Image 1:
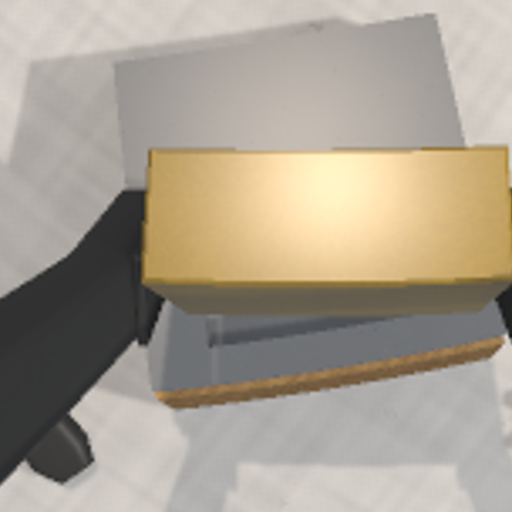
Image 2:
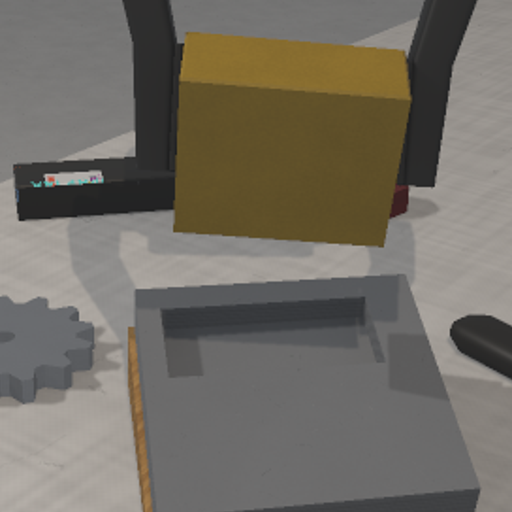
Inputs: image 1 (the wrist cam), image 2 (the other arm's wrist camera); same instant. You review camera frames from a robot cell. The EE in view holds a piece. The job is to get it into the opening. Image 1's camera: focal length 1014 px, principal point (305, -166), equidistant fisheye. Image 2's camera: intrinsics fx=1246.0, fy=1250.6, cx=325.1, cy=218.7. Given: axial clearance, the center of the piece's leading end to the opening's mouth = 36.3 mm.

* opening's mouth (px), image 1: (330, 271)
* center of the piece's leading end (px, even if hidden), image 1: (333, 263)
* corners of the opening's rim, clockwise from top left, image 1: (192, 235), (447, 193), (470, 303), (208, 347)
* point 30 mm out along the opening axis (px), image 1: (330, 253)
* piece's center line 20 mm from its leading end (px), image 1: (330, 244)
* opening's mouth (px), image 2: (271, 335)
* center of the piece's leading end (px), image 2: (279, 215)
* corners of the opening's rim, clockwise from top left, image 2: (160, 309), (365, 296), (385, 362), (168, 377)
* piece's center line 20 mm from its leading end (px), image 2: (287, 146)
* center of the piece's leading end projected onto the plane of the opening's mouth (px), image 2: (270, 328)
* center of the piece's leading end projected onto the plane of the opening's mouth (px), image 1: (332, 284)
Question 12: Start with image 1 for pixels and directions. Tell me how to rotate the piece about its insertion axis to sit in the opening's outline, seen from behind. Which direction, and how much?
Counterclockwise, 10 degrees
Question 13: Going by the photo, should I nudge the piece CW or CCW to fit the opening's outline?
Nudge it 10° CCW.
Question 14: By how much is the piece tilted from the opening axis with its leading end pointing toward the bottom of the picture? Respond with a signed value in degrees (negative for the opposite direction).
2
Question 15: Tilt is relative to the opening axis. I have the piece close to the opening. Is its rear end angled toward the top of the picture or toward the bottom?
Top
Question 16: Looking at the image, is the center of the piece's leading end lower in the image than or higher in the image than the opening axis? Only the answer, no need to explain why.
lower
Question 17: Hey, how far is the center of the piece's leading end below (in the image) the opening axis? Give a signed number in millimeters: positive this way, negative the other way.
2.6
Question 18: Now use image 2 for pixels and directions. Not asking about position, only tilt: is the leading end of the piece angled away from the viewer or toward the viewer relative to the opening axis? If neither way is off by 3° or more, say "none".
none
